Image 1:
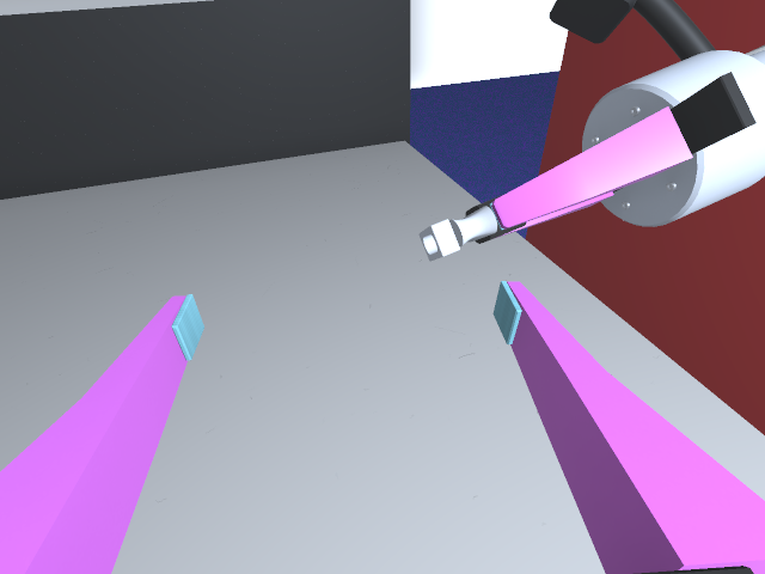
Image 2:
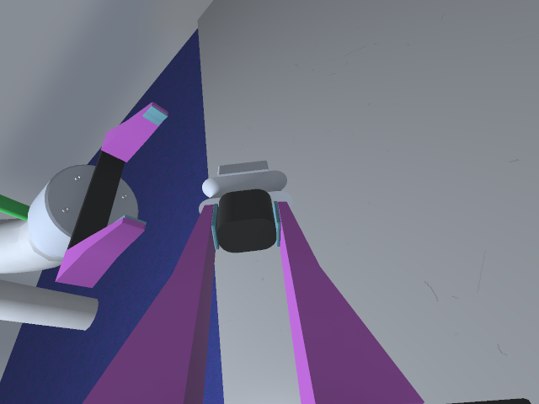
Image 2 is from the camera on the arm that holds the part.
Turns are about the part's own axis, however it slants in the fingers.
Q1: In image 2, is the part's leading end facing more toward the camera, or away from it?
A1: away

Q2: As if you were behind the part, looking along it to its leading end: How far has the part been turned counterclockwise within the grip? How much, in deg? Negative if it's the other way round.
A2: 4
